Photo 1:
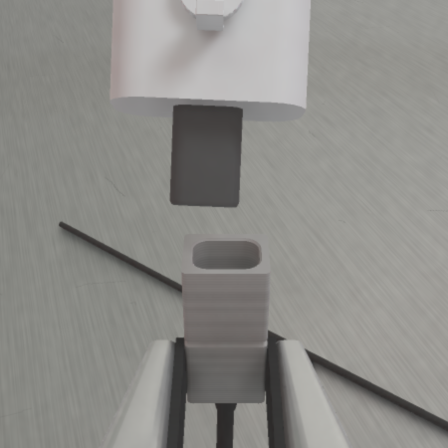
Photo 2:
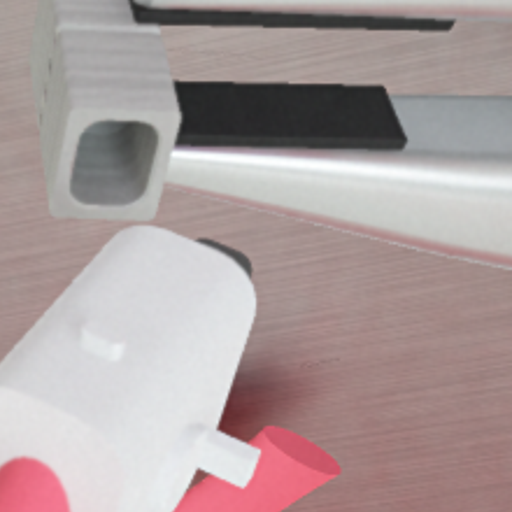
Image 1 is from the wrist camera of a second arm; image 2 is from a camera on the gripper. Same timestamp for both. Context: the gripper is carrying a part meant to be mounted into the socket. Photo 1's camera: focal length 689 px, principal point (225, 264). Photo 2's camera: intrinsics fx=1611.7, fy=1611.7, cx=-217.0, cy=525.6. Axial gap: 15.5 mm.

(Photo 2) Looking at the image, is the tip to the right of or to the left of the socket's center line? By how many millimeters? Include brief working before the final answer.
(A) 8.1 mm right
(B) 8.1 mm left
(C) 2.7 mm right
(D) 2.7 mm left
Tip at (214, 281), socket at (113, 166)
Gap along the axis ≈ 15.5 mm
Pushed straight in, it lands at (193, 192)
Its miss has a component of 72.9 px to the right
Scale that way ≈ 9.02 px/mm
Offset = 72.9 / 9.02 = 8.1 mm
Answer: A

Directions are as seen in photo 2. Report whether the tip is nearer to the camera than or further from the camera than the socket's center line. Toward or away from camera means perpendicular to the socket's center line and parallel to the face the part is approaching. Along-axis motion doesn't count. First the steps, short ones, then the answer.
Photo 2: tip at (214, 281), socket at (113, 166)
Photo 1: tip at (204, 205), socket at (225, 253)
Let g be the gap along the axis, d the offset away from photo 2's camera, and s the offset to the right in photo 2
s ≈ 8.1 mm
In photo 2 it looks 14.5 mm out along the axis: 0.62 g + 0.79 d - 0.03 s = 14.5
In photo 1 it looks 7.2 mm out along the axis: 0.83 g - 0.2 d - 0.53 s = 7.2
Solving: g = 15.4 mm, d = 6.6 mm
Answer: Further

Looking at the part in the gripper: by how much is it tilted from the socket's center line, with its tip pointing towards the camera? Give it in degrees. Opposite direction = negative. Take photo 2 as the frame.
-15

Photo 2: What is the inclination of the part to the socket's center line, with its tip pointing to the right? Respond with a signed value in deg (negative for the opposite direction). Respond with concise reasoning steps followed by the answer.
Tip at (214, 281)
30 mm back along its center line: (91, 435)
If it were straight, that would be at (261, 486)
The difference has a component of 155.0 px to the left
At about 10.5 px/mm, that's 155.0 / 10.5 = 14.8 mm
Its rear end leans asin(14.8 / 30) = 30° that way, so its tip points to the right
Answer: 30

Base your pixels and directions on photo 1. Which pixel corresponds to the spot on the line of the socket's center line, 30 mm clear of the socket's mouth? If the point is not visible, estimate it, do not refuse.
(225, 89)

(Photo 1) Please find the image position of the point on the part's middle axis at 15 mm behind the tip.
(208, 106)

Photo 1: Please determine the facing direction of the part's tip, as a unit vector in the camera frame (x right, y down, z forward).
[-0.04, 1.00, 0.04]

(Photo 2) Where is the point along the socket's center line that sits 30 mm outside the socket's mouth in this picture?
(146, 347)

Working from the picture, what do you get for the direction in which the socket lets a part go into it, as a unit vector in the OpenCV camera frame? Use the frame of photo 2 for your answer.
[0.02, -0.76, 0.65]

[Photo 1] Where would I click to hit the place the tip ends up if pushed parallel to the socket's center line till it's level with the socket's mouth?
(206, 286)

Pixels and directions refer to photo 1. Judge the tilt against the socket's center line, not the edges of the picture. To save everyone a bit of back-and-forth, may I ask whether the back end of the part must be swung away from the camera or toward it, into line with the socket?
Toward

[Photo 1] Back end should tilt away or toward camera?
toward
